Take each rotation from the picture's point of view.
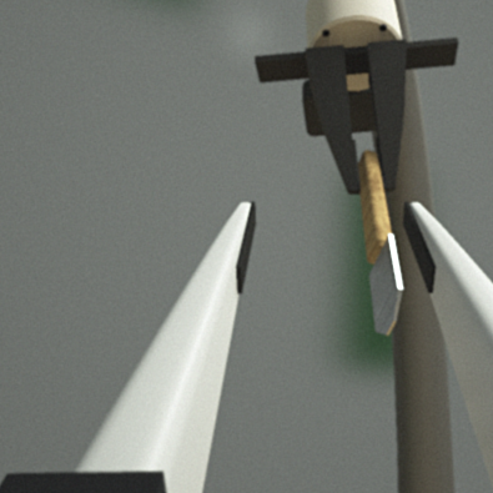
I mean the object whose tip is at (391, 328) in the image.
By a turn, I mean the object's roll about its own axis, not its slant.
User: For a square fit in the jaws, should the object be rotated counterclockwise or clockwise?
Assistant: counterclockwise

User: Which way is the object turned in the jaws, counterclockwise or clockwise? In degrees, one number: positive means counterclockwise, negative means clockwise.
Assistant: -22
